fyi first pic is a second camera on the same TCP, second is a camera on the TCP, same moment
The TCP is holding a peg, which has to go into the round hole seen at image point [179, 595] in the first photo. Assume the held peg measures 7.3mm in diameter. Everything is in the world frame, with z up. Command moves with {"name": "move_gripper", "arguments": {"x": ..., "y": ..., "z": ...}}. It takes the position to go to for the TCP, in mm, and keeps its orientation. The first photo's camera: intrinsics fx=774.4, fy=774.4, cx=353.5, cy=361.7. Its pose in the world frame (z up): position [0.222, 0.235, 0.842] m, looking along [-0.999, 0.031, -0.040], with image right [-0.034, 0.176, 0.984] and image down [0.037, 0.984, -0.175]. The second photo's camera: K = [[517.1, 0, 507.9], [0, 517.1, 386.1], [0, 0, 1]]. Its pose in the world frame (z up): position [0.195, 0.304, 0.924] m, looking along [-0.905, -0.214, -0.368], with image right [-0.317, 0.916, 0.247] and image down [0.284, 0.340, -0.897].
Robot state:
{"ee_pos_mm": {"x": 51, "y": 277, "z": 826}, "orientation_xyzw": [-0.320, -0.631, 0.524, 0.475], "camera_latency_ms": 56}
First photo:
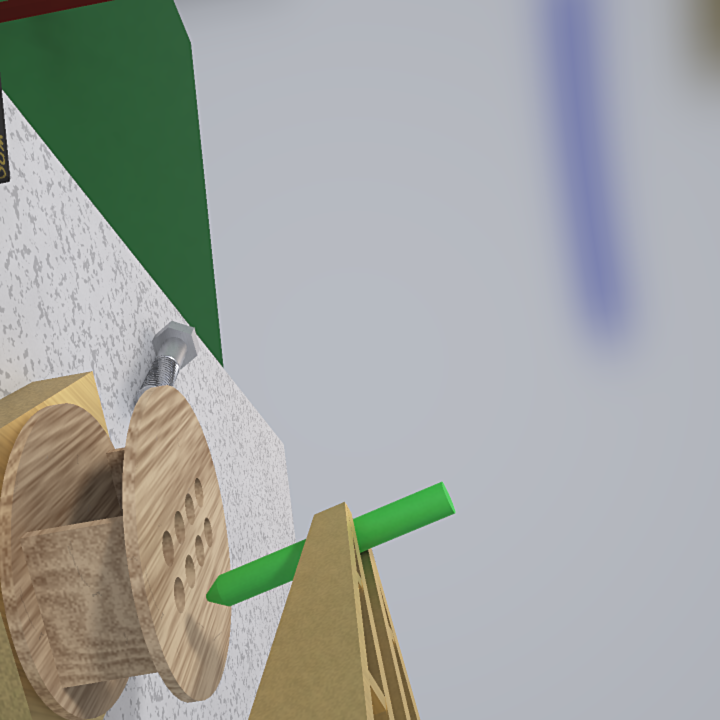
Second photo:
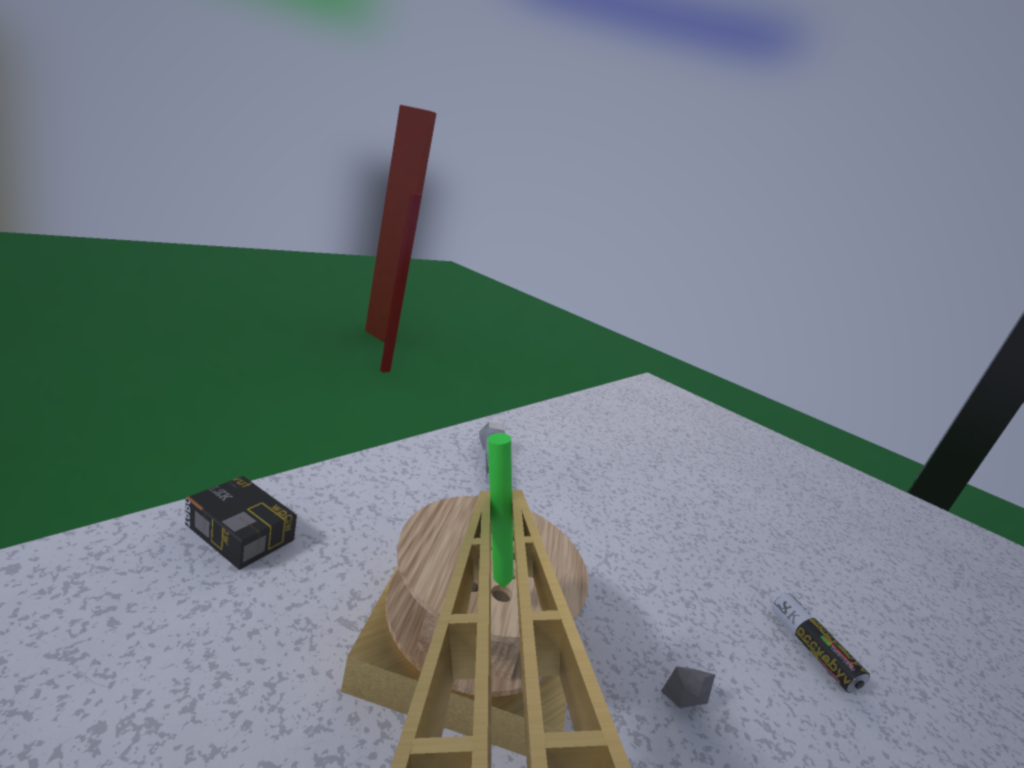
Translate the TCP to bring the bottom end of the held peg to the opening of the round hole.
{"name": "move_gripper", "arguments": {"x": 46, "y": 277, "z": 818}}
